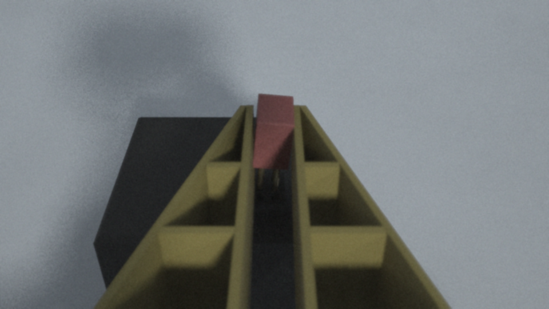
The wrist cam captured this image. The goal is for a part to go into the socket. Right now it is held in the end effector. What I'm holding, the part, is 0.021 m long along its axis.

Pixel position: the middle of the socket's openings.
(267, 188)
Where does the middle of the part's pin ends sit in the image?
(267, 178)
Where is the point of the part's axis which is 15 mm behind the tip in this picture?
(273, 129)
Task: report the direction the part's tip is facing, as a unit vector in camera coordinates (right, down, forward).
[-0.10, 0.77, 0.63]
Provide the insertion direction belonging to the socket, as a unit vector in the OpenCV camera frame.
[0.00, 0.80, 0.60]
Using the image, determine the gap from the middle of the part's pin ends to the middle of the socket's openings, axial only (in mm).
2.3 mm
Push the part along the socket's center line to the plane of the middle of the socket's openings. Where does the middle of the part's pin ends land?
(267, 185)
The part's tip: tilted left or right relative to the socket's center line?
left
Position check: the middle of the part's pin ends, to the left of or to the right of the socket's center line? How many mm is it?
0.0 mm
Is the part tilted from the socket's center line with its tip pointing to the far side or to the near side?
far side
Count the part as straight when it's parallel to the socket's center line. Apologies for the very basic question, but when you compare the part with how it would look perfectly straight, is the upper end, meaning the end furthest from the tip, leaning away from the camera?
No
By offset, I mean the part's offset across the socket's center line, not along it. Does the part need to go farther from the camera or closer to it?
Closer to the camera, by 0.8 mm.
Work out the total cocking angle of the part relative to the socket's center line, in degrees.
6 degrees
